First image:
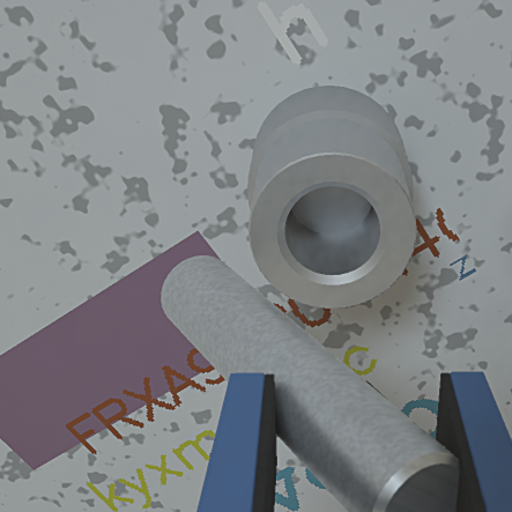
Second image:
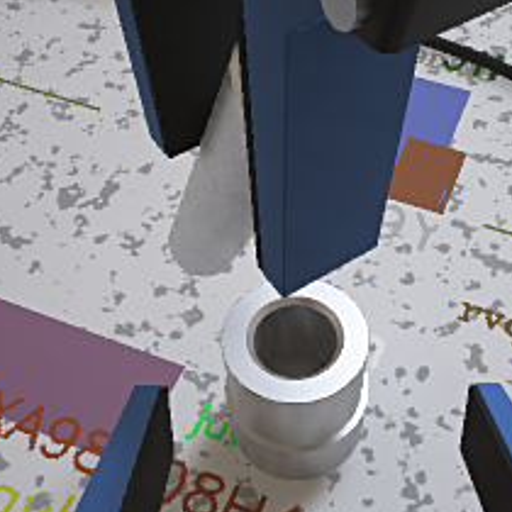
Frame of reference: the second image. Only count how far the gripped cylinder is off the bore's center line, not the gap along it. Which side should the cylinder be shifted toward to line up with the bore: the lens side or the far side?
the lens side

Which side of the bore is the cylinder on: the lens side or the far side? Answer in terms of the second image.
the far side

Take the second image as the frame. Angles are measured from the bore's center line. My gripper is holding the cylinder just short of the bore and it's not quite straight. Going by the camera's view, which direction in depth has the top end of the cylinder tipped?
Toward the camera

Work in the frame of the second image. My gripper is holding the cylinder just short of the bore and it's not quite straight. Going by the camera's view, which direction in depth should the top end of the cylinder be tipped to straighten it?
Away from the camera

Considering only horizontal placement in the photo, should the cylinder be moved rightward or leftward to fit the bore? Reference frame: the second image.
It should be moved rightward.

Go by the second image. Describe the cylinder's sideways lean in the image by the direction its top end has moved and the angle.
Right, 14°

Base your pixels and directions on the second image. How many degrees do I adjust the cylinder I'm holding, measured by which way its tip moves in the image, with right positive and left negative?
14°
